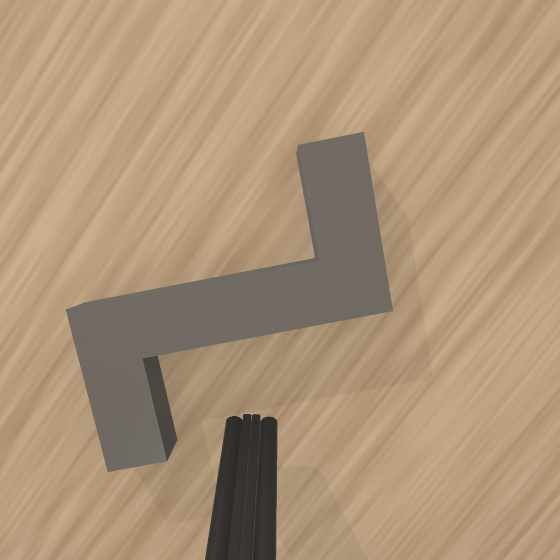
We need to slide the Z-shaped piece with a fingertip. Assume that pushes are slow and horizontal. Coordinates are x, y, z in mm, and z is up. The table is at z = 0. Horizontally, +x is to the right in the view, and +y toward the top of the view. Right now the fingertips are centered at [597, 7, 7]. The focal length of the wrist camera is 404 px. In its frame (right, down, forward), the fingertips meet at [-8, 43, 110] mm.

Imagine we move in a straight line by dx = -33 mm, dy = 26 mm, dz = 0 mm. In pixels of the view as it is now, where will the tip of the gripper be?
[125, 344]

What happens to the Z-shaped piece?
It slides, and turns clockwise by about 15° (seen from above).

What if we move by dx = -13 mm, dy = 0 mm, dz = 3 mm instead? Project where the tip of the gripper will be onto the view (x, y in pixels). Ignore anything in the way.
[202, 440]

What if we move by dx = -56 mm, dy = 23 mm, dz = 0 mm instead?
[42, 356]
